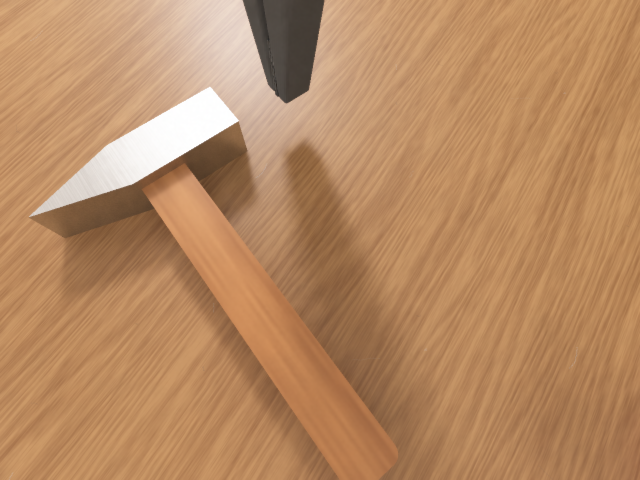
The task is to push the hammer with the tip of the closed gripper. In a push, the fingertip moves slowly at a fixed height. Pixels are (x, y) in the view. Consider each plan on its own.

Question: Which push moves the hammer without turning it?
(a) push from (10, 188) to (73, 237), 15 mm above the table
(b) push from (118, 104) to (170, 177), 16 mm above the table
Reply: (b)

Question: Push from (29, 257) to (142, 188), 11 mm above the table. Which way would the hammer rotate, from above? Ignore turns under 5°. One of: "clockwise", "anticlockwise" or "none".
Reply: clockwise

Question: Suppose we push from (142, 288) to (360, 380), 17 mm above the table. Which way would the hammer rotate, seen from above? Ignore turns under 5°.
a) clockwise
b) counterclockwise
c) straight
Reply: b

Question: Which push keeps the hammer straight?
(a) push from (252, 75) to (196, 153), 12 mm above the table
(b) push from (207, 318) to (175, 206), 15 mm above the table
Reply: (a)

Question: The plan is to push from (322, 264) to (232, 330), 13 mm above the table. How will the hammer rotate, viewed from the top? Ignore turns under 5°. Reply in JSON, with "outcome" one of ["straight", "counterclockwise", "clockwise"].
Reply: {"outcome": "clockwise"}

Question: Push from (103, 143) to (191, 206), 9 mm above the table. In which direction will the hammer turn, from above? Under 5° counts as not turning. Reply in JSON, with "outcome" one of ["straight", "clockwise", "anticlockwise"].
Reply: {"outcome": "anticlockwise"}

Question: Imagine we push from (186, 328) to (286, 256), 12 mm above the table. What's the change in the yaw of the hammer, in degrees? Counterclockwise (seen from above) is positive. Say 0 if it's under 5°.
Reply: 31
